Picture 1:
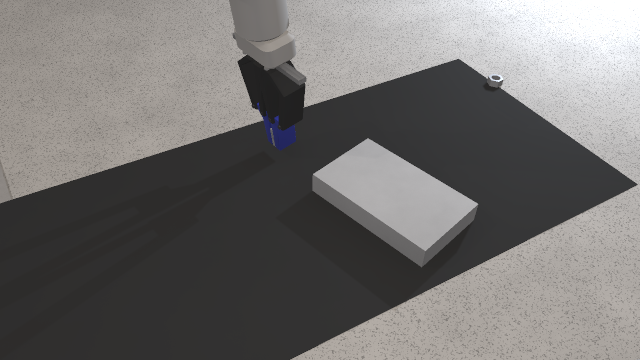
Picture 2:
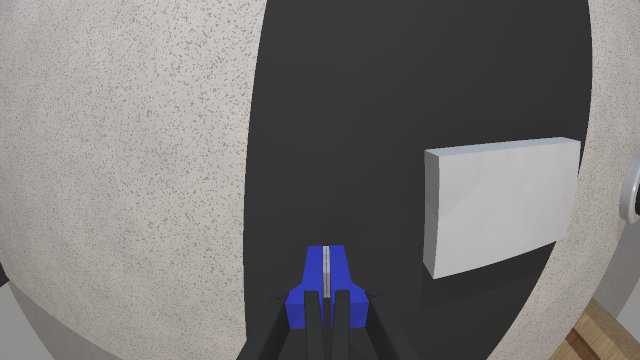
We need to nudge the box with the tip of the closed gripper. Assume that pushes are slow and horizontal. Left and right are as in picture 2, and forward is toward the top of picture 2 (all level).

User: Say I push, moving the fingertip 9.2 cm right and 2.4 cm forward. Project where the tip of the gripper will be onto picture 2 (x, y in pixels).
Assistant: [468, 219]

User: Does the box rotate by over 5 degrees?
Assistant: No

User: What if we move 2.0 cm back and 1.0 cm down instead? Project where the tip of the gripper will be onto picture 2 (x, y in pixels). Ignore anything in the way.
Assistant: [325, 275]
